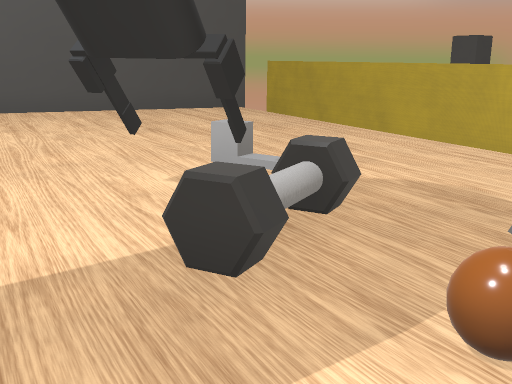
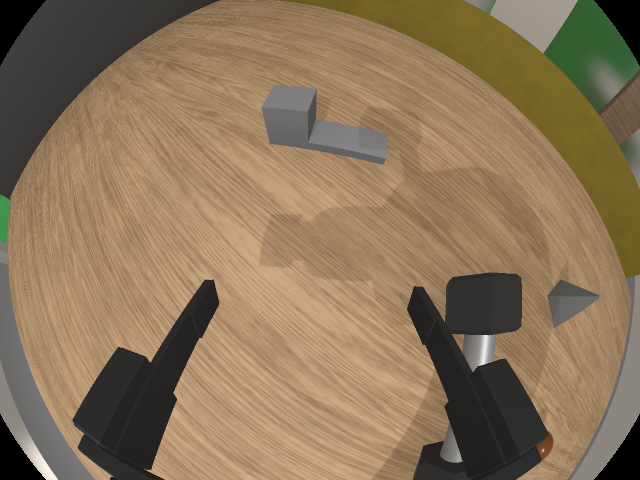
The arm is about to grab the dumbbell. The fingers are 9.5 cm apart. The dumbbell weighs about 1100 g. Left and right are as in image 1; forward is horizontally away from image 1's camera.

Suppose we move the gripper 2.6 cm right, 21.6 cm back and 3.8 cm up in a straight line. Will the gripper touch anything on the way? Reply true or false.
false
